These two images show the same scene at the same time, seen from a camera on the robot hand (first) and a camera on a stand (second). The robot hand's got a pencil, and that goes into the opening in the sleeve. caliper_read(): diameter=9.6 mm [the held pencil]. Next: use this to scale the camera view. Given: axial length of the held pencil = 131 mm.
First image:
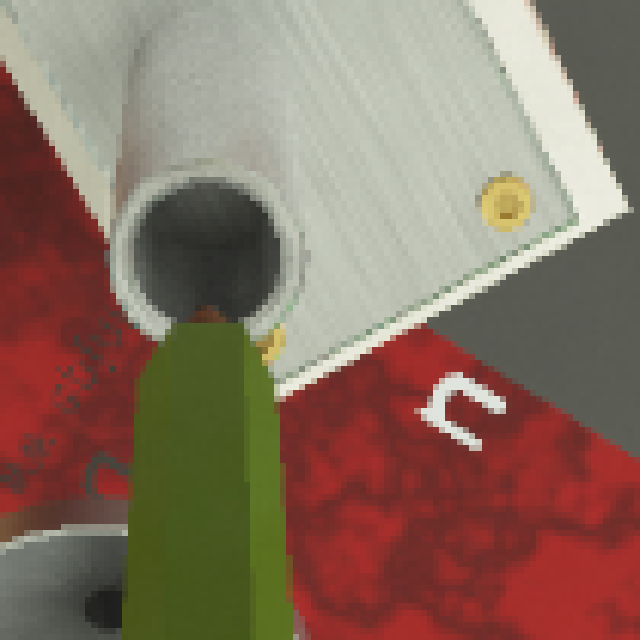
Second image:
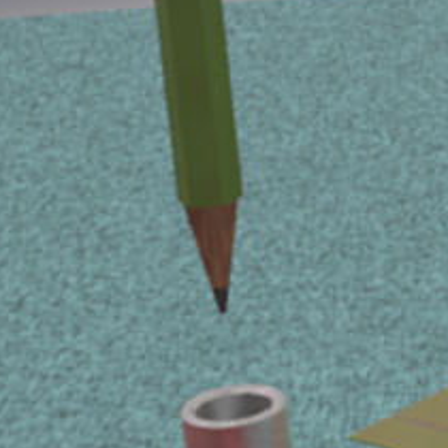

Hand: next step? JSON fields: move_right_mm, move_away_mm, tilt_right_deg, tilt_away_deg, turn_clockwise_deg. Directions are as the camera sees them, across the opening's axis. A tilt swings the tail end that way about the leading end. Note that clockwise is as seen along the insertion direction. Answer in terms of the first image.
{"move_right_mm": 0.0, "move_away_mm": 0.0, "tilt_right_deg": 0, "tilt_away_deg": 0, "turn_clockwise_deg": 0}
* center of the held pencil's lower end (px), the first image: [207, 310]
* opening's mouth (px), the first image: [207, 259]
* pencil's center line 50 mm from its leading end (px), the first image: [207, 541]
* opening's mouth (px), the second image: [233, 403]
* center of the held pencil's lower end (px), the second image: [223, 313]
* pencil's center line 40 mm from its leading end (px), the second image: [193, 49]
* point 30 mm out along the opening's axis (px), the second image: [211, 210]
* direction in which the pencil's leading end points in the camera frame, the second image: [0.07, 0.98, 0.21]
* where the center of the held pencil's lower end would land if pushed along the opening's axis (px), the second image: [233, 403]
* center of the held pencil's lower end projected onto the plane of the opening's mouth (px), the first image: [207, 259]
